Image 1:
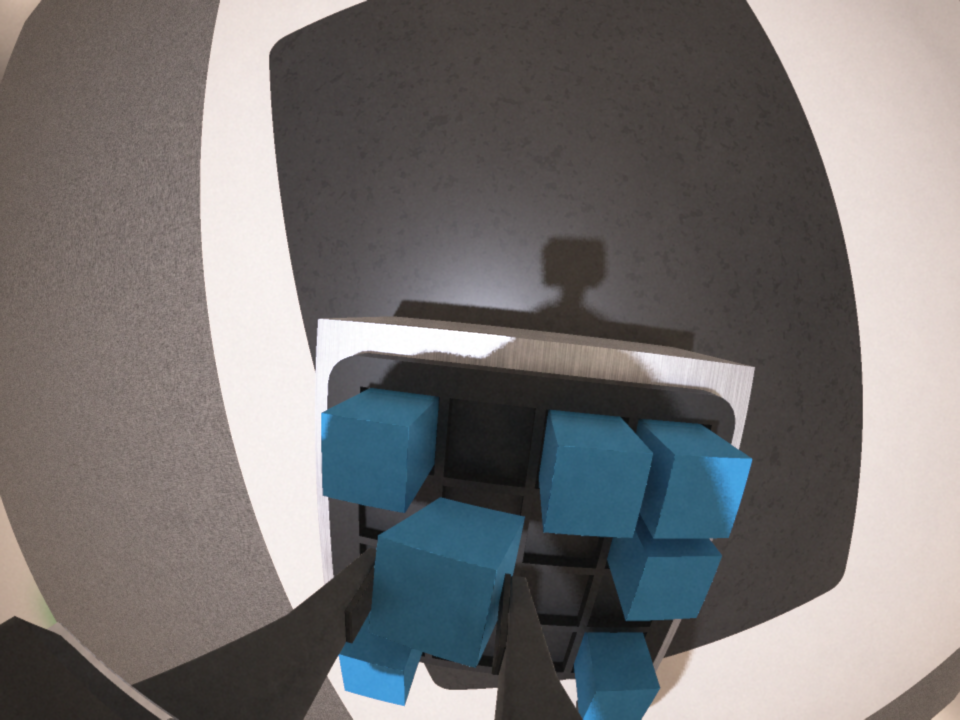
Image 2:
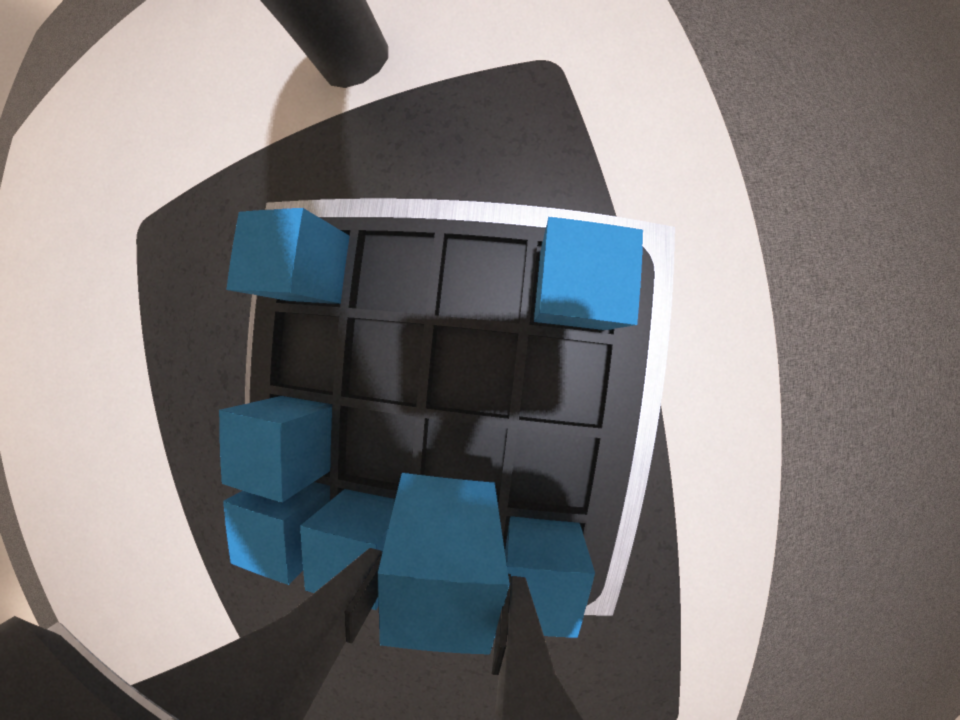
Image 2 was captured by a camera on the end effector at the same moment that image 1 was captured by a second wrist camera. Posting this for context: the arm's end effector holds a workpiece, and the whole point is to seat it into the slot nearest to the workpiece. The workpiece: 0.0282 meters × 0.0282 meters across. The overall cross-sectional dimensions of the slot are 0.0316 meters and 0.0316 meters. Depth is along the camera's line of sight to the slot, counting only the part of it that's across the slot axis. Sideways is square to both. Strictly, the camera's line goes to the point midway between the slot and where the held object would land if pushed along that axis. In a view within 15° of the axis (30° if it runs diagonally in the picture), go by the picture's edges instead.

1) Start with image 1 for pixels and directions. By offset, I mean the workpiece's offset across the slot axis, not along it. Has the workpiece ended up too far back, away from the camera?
No
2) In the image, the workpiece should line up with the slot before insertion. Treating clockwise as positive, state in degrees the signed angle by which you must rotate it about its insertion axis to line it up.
-2°
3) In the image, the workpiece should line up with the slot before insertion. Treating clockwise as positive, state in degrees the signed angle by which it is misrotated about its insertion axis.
+2°
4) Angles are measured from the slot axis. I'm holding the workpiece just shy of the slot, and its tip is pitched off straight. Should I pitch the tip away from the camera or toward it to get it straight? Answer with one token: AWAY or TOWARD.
TOWARD
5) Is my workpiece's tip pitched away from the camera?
Yes.
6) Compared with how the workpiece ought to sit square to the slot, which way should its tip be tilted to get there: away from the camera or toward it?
Toward it
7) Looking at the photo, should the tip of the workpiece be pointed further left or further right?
It should be pointed further left.
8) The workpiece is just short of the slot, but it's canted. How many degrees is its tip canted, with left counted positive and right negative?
-10°
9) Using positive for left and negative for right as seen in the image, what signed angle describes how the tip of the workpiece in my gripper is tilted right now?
-10°
